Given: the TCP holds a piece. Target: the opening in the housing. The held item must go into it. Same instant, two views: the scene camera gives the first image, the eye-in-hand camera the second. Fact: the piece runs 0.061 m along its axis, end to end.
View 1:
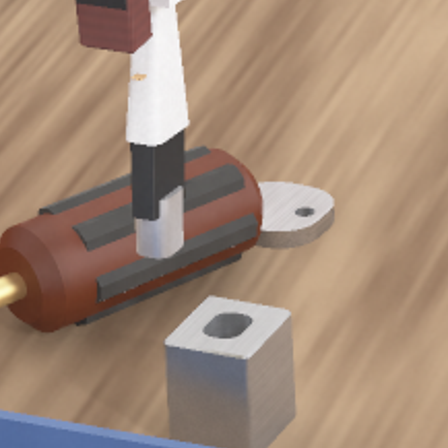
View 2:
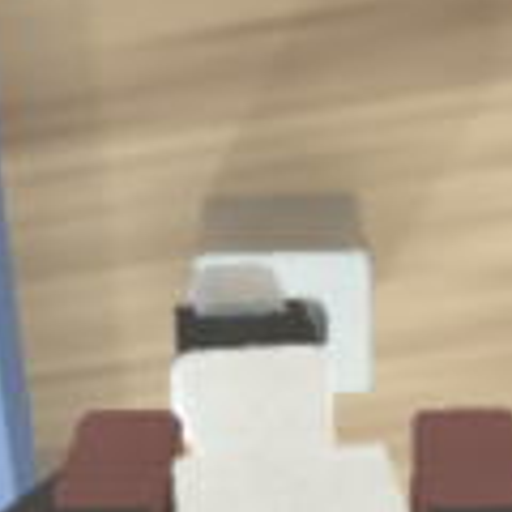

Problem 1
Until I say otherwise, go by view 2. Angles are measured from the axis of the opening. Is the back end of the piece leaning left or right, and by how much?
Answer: Right, 5°
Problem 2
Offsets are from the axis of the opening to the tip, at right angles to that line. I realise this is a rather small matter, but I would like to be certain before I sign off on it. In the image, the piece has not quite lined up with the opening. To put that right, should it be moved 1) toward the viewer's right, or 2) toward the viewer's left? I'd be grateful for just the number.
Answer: 1
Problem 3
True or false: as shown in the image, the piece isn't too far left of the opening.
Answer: False
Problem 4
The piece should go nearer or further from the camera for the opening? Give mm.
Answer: Further, 9.4 mm.
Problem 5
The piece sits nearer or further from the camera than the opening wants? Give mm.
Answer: Nearer, 9.4 mm.
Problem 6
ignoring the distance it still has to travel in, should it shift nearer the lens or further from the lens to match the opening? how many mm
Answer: further from the lens, 9.4 mm
